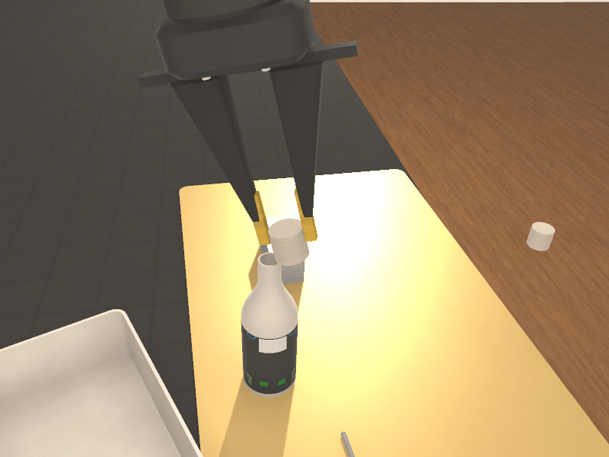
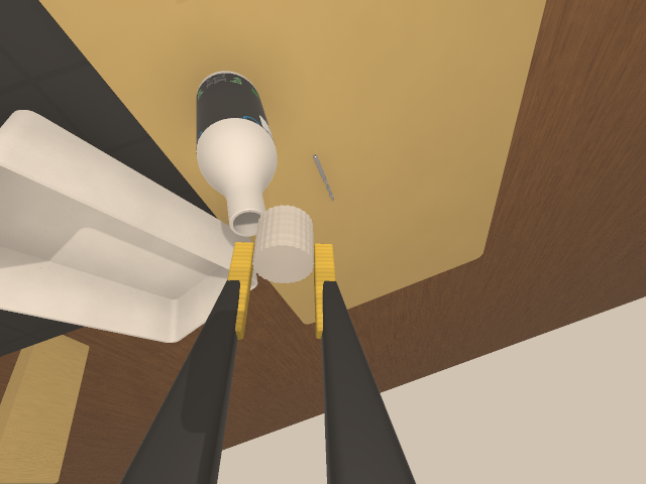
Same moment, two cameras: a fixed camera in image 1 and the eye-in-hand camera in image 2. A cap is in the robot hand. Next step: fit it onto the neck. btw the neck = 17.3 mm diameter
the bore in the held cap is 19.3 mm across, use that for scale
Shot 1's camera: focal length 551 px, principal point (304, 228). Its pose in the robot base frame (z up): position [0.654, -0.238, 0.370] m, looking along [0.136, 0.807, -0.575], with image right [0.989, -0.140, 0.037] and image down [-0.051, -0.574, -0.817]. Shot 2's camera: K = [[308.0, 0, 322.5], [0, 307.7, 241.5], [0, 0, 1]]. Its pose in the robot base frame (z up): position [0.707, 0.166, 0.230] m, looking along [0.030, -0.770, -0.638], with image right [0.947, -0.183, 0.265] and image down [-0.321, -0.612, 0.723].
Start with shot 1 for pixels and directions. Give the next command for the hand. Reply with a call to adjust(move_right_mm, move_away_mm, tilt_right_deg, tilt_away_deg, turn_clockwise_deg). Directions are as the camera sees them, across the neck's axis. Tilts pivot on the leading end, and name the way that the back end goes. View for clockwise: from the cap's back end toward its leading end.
adjust(-15.8, 1.7, 13, -2, 0)
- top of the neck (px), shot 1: (269, 259)
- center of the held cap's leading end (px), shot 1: (292, 255)
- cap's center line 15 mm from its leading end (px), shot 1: (287, 237)
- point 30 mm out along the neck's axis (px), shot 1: (269, 224)
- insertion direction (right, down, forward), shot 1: [-0.04, 0.82, 0.58]
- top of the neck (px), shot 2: (249, 223)
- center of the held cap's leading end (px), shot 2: (285, 225)
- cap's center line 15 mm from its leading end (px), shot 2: (284, 250)
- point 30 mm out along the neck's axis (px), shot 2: (257, 275)
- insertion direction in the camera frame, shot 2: [-0.27, -0.72, 0.64]
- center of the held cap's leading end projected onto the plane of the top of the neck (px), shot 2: (283, 218)
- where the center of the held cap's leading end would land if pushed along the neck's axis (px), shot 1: (291, 261)
